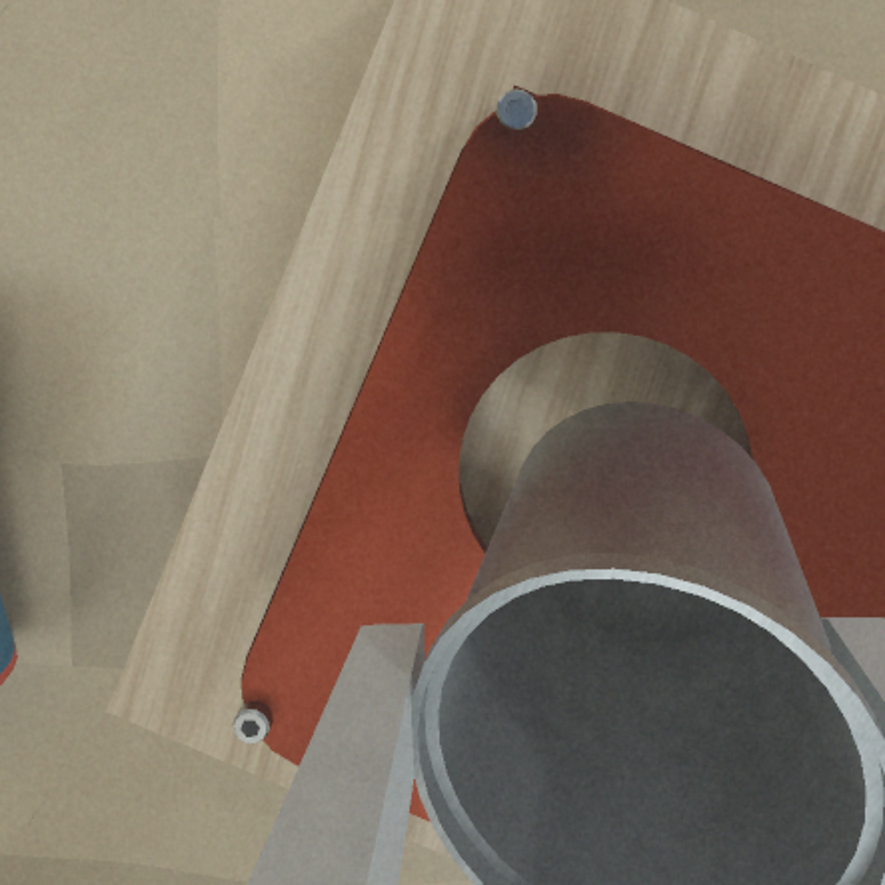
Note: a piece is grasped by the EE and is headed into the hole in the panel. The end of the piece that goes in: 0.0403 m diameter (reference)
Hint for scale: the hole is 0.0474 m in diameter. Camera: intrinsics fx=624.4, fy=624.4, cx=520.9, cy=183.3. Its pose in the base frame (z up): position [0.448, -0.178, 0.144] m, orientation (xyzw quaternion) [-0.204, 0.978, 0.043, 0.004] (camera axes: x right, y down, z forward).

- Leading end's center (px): [641, 525]
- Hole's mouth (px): [605, 476]
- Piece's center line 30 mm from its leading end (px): [638, 717]
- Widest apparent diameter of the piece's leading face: 274 px
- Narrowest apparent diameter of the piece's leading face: 232 px
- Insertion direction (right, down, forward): [0.03, -0.08, 1.00]
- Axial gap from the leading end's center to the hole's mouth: 5.3 mm
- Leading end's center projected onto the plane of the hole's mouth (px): [636, 504]
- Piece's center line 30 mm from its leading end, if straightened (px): [689, 704]
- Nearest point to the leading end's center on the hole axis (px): [608, 495]
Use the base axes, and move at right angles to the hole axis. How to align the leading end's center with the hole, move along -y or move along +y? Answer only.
-y
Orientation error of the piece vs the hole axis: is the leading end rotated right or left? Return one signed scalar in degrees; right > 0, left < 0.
11
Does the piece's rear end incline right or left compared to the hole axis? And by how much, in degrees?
Left, 11 degrees
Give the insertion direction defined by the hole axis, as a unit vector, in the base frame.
[0.00, 0.00, -1.00]
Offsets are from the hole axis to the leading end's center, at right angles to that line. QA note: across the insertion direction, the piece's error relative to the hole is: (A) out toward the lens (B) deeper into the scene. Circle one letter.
B
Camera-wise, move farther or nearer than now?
Nearer
